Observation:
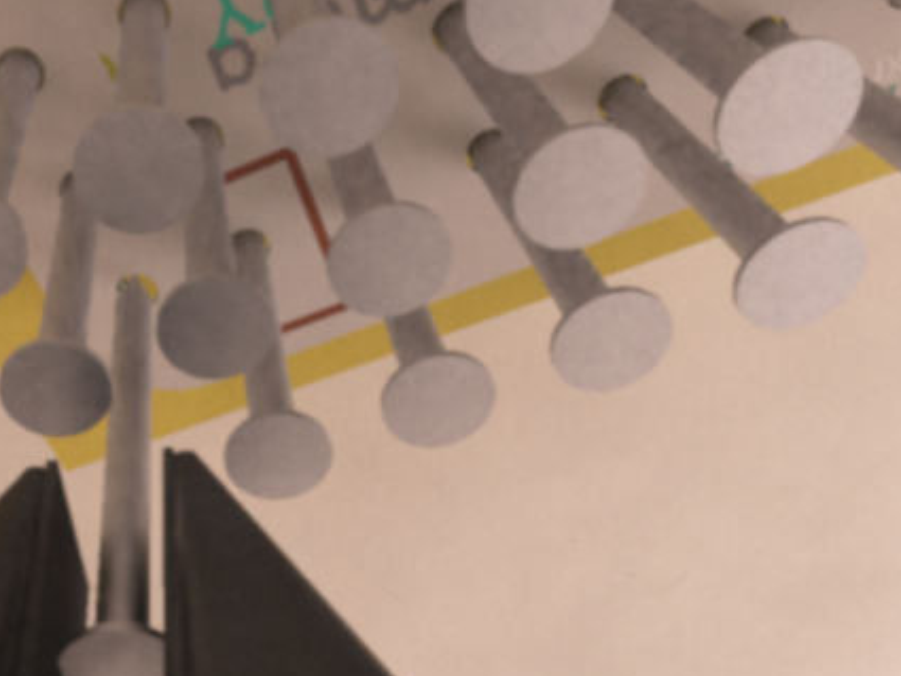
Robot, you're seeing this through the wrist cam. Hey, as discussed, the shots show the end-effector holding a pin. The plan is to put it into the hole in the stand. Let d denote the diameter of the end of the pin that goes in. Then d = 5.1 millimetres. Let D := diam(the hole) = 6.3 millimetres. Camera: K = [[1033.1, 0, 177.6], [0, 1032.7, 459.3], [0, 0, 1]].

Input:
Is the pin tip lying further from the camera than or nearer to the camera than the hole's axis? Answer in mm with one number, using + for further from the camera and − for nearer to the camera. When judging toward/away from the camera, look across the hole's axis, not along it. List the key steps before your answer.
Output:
Tip at (134, 277), hole at (137, 293)
Gap along the axis ≈ 0.2 mm
Pushed straight in, it lands at (134, 276)
Its miss has a component of 17.0 px nearer to the camera
Scale that way ≈ 6.25 px/mm
Offset = 17.0 / 6.25 = 2.7 mm
Answer: -2.7
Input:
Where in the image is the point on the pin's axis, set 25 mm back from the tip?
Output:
(131, 376)
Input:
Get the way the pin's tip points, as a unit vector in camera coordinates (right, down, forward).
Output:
[-0.02, -0.62, 0.78]
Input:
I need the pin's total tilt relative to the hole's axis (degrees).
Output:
0
